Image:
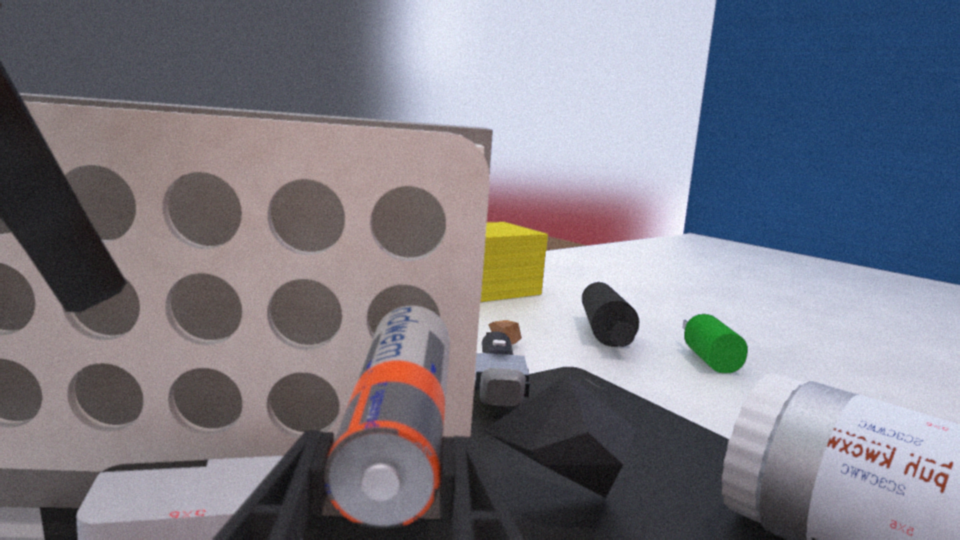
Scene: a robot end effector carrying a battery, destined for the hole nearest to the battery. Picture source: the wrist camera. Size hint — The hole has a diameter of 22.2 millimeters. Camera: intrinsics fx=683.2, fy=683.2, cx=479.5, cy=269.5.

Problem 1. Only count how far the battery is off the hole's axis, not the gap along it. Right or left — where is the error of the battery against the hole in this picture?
Right
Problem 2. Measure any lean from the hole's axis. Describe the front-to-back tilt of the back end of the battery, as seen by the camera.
Leaning away from the camera
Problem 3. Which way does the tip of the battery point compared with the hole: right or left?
Right
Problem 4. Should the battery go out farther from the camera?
No
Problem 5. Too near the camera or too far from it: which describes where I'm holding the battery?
Too far from it.
